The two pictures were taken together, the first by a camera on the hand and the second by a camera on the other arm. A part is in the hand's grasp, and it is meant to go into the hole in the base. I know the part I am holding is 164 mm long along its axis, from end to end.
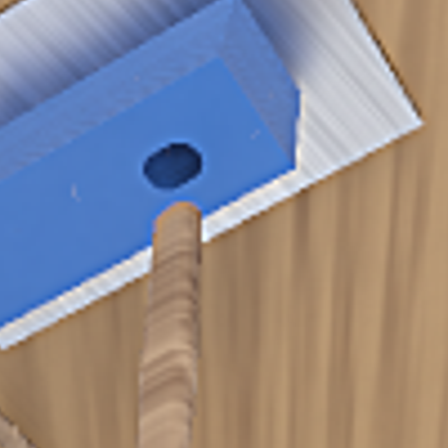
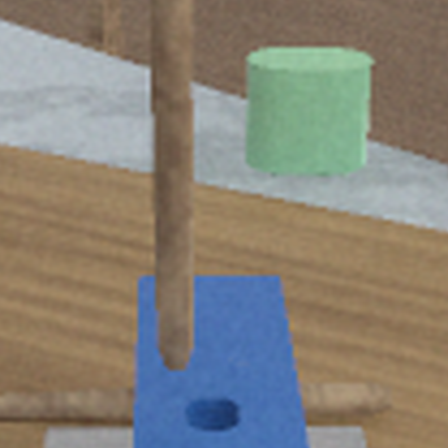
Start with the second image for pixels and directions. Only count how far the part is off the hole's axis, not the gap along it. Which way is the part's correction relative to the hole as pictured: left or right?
Right
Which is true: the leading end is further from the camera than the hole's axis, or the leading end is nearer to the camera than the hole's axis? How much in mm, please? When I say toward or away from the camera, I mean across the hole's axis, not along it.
Further, 1.5 mm
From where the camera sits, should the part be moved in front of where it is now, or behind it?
in front
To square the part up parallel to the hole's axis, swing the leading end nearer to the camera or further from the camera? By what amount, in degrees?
Nearer, 5°
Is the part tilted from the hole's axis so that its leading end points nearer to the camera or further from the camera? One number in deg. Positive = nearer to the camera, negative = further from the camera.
-5
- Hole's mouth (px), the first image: [173, 166]
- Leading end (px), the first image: [178, 211]
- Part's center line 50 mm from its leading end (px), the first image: [170, 342]
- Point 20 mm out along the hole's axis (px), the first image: [160, 212]
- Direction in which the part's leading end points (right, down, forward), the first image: [-0.15, -0.54, 0.83]
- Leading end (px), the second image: [175, 362]
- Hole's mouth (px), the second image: [212, 413]
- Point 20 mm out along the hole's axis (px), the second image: [215, 290]
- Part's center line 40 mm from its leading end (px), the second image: [172, 104]
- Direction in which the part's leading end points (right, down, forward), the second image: [0.03, 0.81, 0.59]
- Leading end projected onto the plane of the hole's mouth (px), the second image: [175, 409]
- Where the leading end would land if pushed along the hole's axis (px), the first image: [183, 194]
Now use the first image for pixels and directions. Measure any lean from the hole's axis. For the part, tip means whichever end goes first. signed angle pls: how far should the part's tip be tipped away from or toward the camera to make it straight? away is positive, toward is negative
-3°
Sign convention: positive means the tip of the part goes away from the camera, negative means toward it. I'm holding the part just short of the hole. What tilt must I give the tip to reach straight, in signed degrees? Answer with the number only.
-3
